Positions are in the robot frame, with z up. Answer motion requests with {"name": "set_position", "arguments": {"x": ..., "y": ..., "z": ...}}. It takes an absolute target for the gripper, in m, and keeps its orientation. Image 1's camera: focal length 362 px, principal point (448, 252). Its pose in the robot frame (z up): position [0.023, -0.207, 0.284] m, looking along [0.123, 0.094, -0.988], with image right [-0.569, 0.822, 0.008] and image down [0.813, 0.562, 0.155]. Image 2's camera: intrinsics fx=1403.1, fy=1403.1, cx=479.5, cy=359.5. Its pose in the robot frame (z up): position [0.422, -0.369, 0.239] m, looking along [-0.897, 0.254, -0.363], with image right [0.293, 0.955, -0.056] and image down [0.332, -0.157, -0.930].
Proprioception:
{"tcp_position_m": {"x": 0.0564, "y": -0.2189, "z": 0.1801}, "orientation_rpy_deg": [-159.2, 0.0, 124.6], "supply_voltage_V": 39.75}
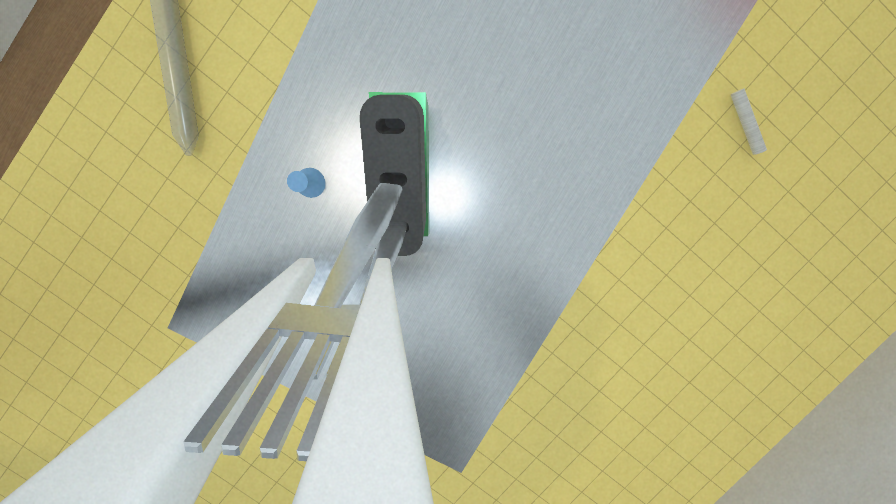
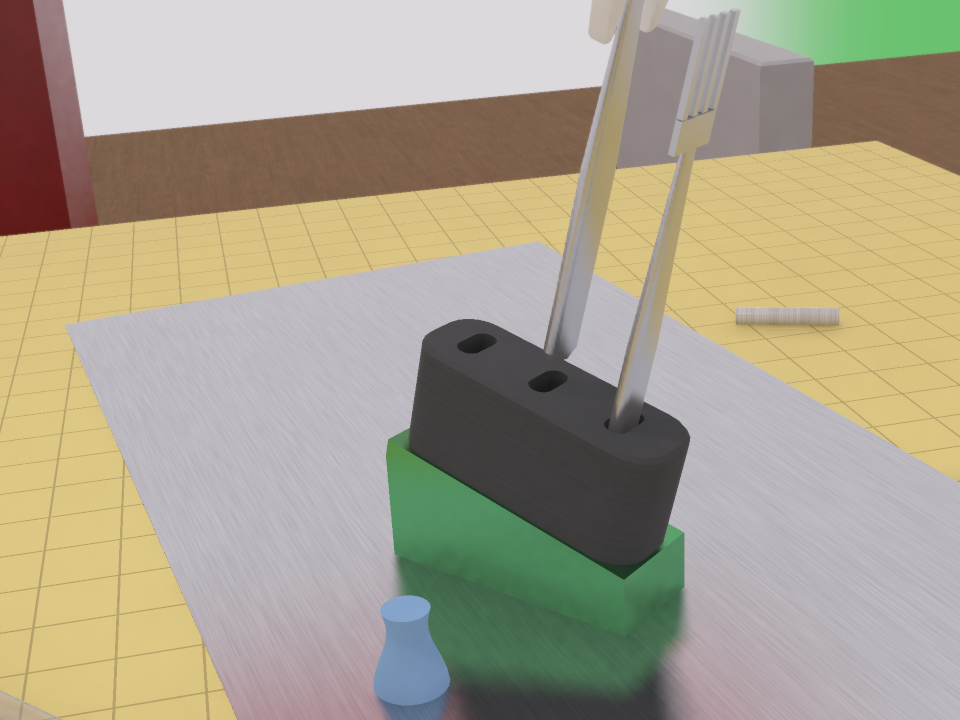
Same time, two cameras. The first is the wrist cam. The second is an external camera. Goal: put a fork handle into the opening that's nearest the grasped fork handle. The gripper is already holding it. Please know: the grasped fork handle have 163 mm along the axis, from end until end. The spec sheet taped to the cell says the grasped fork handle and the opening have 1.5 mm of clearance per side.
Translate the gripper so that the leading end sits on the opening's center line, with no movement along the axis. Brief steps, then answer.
Now at {"x": 0.0564, "y": -0.2189, "z": 0.1801}
Move by {"x": -0.0015, "y": -0.0010, "z": 0.0005}
x: 0.0564 - 0.0015 = 0.0549
y: -0.2189 - 0.0010 = -0.2199
z: 0.1801 + 0.0005 = 0.1806
Answer: {"name": "set_position", "arguments": {"x": 0.0549, "y": -0.2199, "z": 0.1806}}
